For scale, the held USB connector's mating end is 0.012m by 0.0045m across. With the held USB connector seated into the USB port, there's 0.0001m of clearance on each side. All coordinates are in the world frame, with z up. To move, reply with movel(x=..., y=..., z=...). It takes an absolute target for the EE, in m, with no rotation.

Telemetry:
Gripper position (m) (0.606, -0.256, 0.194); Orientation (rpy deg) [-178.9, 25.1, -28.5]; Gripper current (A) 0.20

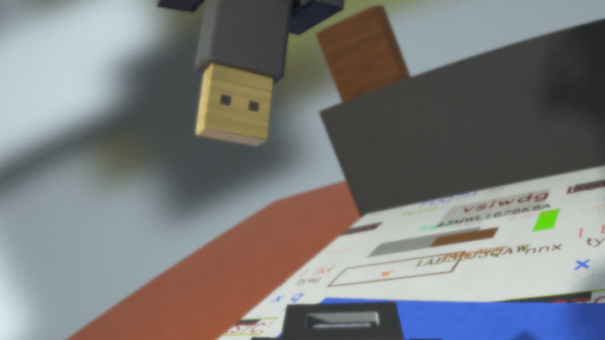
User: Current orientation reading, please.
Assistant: [-178.9, 25.1, -28.5]
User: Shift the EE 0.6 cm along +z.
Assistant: movel(x=0.606, y=-0.256, z=0.200)
